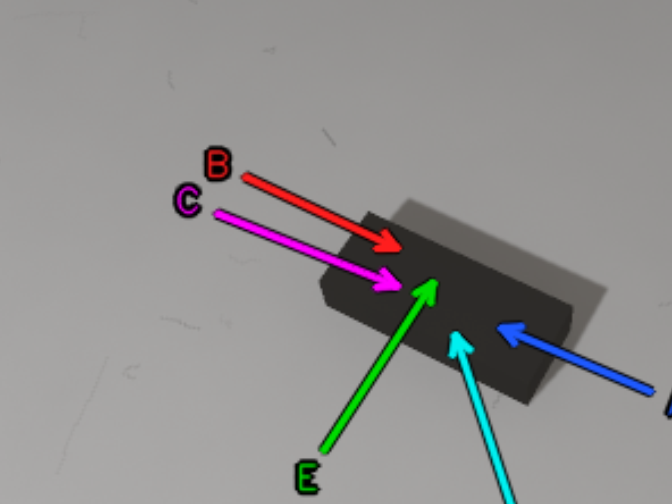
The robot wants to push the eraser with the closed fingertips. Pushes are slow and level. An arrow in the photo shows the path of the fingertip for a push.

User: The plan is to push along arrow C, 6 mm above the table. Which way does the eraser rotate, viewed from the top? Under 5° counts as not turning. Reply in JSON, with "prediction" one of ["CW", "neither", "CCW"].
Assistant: {"prediction": "neither"}
